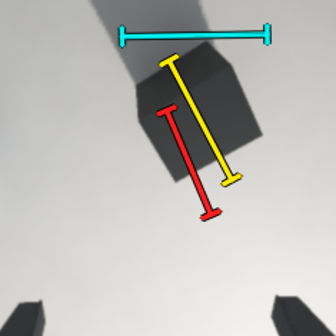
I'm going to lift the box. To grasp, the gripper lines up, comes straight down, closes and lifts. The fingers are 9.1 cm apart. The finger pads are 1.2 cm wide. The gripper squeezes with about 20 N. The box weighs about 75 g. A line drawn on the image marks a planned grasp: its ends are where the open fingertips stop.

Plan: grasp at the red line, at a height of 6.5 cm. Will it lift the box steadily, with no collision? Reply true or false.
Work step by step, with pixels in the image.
Open fingertips: (166, 110) and (210, 214)
Way in: a finger hits the box at (178, 118).
Answer: false
